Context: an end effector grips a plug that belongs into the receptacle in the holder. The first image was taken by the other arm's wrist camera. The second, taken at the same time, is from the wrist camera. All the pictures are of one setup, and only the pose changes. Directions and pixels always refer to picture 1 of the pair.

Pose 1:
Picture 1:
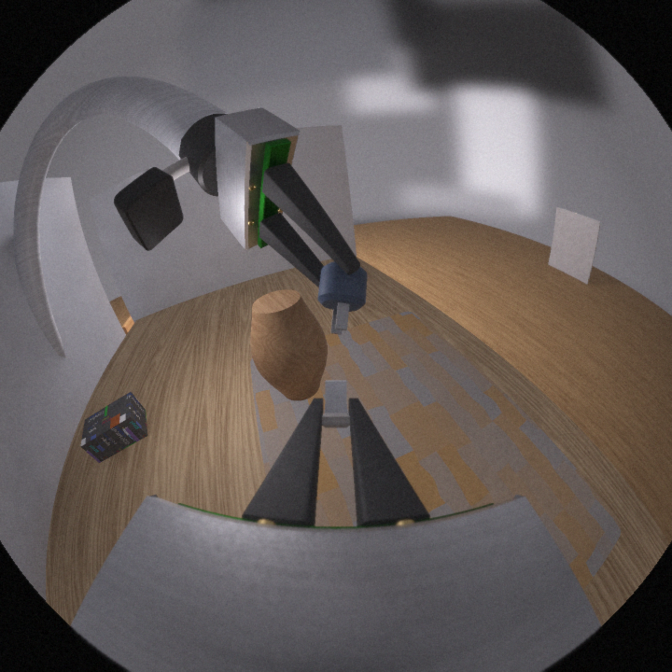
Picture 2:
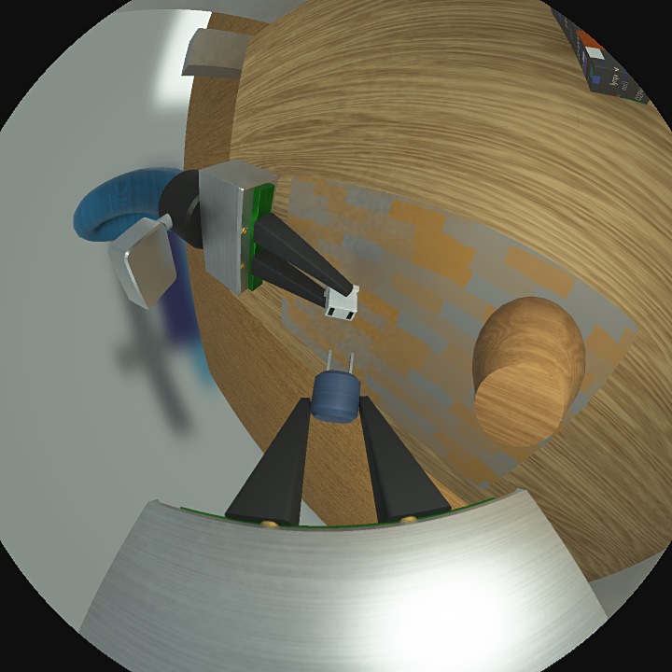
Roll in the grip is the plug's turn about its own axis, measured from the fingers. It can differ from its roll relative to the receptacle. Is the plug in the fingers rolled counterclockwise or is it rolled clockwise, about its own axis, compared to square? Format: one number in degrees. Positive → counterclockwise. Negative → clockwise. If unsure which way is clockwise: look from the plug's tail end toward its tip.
-3
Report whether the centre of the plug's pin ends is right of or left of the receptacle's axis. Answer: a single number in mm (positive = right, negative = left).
1
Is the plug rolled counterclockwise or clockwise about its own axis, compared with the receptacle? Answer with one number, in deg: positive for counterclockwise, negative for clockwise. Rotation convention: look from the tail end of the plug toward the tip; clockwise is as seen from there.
13
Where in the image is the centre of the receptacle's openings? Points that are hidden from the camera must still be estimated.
x=336, y=381
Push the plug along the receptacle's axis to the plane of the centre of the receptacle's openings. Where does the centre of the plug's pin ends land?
x=338, y=381
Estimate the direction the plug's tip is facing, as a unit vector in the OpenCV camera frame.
[-0.10, 0.98, -0.19]
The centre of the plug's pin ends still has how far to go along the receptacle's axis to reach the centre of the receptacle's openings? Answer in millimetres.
28 mm

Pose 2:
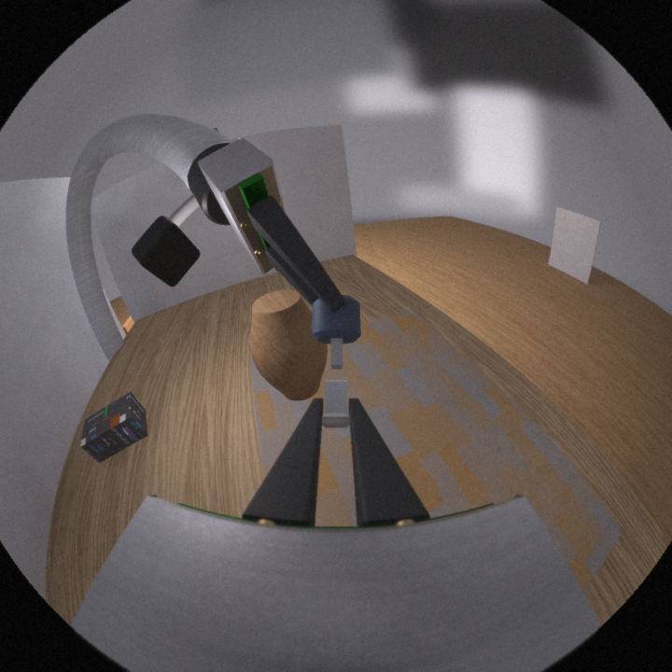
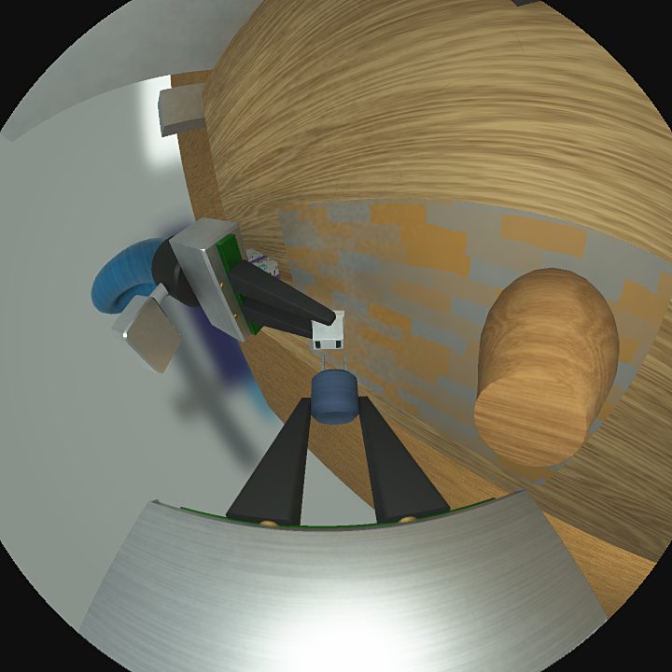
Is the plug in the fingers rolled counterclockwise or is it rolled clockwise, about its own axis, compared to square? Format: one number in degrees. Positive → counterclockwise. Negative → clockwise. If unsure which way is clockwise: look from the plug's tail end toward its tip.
0
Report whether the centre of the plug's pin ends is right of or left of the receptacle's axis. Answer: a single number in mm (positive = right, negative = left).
0
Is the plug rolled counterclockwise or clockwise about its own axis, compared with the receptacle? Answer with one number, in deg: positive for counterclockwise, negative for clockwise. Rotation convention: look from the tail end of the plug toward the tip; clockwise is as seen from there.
0
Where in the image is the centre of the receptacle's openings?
x=336, y=381
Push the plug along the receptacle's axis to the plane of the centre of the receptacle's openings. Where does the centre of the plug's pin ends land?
x=336, y=382
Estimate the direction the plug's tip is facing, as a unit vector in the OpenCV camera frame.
[0.01, 0.97, -0.24]
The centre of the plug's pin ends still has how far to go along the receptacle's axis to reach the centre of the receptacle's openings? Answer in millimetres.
8 mm
